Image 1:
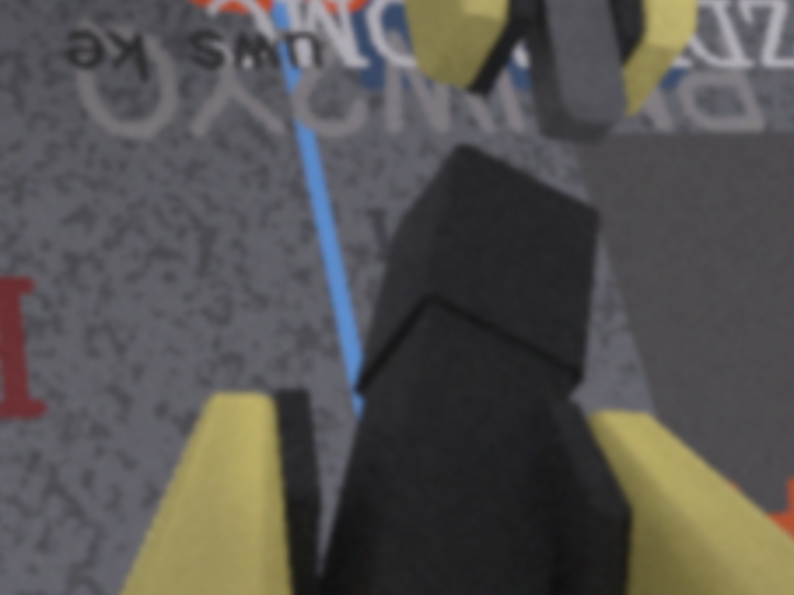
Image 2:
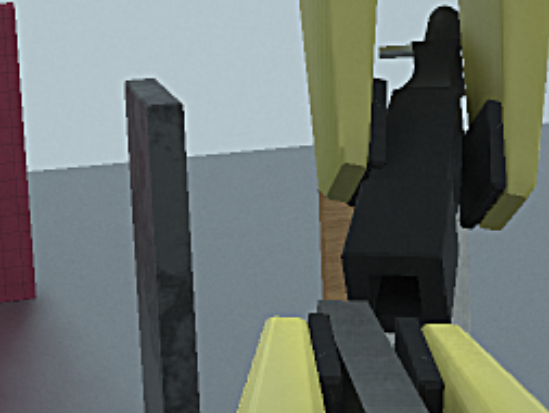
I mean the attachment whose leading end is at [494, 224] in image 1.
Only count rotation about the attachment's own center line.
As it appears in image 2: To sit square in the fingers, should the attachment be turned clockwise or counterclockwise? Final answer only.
Clockwise
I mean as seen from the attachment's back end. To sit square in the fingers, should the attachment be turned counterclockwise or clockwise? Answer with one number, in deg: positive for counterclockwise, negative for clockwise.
21.9
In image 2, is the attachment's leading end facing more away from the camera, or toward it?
Toward
